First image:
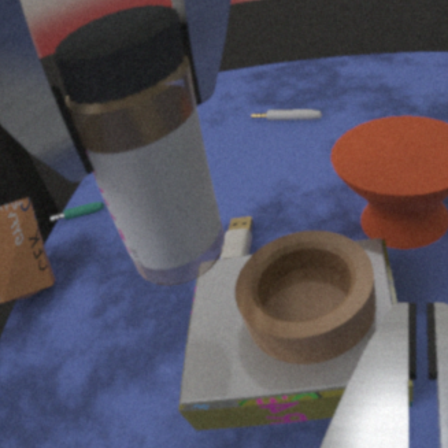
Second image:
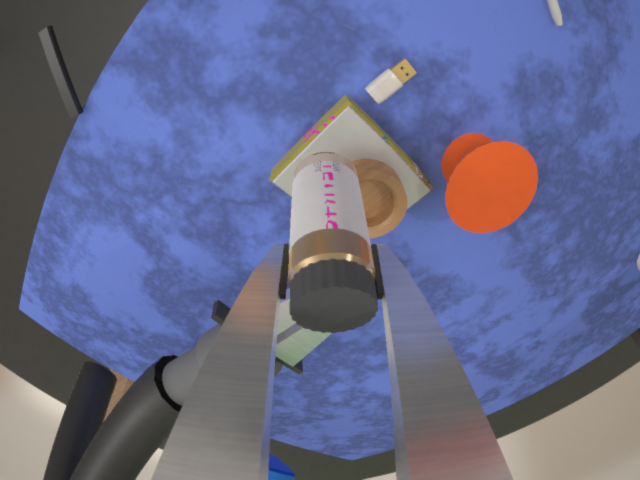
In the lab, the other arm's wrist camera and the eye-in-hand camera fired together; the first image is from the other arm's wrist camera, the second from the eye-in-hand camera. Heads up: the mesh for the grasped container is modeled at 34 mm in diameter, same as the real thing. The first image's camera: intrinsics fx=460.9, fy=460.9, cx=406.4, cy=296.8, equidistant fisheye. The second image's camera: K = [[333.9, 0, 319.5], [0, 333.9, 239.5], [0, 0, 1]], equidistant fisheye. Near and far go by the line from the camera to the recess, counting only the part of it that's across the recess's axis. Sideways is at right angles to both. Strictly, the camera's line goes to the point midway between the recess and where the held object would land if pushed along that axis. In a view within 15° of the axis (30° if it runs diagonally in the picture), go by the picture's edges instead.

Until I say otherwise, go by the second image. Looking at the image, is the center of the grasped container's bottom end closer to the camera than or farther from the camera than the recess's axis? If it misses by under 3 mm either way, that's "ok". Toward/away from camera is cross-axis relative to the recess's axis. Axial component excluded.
Closer
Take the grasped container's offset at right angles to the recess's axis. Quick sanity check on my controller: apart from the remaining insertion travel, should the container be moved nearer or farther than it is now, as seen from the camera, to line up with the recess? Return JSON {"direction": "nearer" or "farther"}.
{"direction": "farther"}
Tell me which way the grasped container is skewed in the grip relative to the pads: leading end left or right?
Left
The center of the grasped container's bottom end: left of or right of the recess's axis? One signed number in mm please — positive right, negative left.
-21.7
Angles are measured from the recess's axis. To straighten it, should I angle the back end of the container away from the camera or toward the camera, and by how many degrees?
Toward the camera, 8.4 degrees
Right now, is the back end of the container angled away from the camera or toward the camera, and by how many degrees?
Away from the camera, 8.4 degrees
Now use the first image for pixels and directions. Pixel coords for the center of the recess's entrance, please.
(302, 278)
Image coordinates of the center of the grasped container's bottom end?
(180, 250)
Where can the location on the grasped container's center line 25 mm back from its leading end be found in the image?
(161, 198)
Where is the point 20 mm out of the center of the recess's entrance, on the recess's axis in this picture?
(292, 239)
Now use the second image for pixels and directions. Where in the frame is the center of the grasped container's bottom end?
(325, 176)
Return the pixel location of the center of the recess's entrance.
(367, 206)
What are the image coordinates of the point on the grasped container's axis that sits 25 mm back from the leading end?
(327, 207)
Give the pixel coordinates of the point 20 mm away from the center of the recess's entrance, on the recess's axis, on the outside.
(371, 225)
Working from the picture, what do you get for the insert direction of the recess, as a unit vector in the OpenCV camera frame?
[-0.01, -0.62, 0.79]
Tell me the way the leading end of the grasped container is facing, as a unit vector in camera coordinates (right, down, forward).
[-0.03, -0.73, 0.69]
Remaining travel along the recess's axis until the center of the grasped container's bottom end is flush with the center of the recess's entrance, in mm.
19.4 mm
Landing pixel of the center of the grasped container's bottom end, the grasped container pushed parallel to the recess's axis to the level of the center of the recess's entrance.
(324, 161)
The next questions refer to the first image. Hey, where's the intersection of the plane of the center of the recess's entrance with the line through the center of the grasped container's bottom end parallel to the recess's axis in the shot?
(197, 285)
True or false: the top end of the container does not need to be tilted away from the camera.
False
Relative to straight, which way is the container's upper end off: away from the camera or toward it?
Its upper end is off toward the camera.
